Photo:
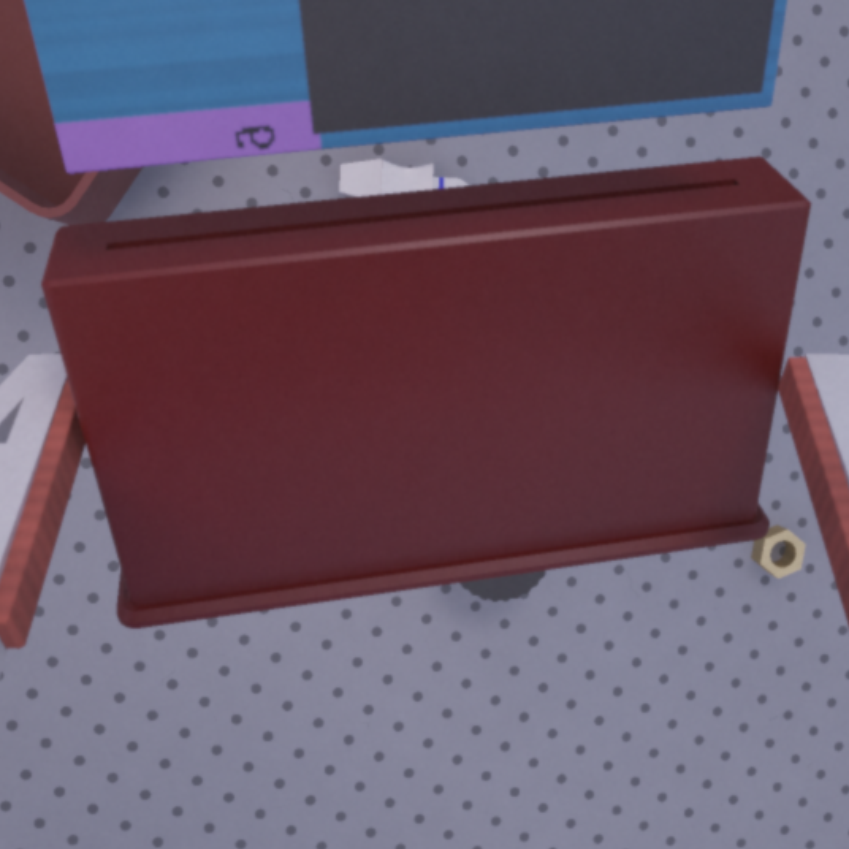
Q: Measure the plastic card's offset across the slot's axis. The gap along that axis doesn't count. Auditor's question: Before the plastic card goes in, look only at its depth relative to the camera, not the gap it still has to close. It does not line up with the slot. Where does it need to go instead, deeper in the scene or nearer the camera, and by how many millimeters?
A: Deeper in the scene, 5.6 mm
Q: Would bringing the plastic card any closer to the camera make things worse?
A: Yes
